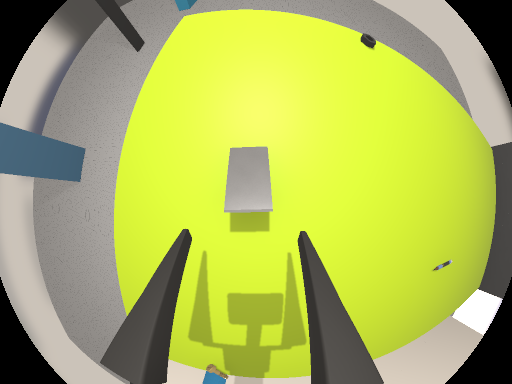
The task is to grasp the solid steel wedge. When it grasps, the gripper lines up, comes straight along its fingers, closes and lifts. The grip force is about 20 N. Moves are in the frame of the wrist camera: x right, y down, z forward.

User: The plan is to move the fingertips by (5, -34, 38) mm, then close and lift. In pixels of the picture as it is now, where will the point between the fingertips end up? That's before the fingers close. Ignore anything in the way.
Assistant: (251, 187)

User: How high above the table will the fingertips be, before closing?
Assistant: 10 mm

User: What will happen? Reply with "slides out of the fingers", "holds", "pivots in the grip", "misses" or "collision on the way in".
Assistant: holds
